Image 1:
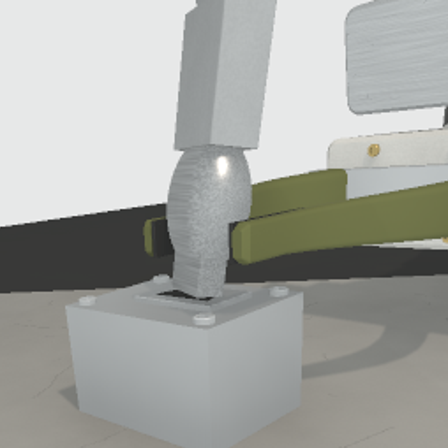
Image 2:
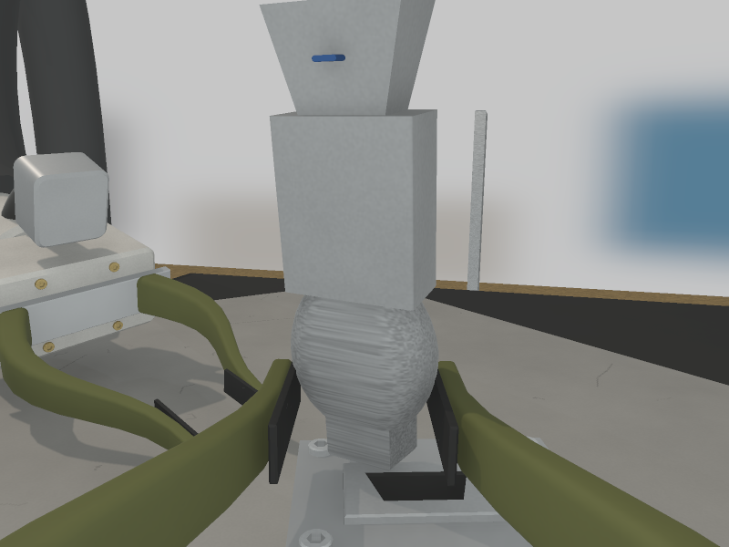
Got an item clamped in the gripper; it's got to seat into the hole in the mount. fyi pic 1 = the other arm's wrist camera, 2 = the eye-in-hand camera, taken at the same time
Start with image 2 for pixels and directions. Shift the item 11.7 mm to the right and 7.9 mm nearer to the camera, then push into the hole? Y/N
No. Tilt the item's back end 2 deg to the right and 10 deg further from the camera, pivoting on its lower end. Turn it 28 deg anticlockwise, as seen from its back end. Then make that move, and guide it straight in.
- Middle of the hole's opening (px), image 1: (191, 293)
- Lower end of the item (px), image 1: (198, 292)
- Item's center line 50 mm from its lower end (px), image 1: (217, 107)
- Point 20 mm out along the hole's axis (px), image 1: (188, 229)
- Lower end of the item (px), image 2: (367, 450)
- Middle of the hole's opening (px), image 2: (419, 485)
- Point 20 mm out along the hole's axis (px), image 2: (422, 396)
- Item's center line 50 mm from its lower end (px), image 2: (358, 238)
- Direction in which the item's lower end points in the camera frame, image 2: [0.04, 0.94, 0.34]
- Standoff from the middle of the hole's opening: 3.3 mm
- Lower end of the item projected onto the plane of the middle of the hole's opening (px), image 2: (367, 464)
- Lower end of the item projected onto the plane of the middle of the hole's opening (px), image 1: (198, 303)
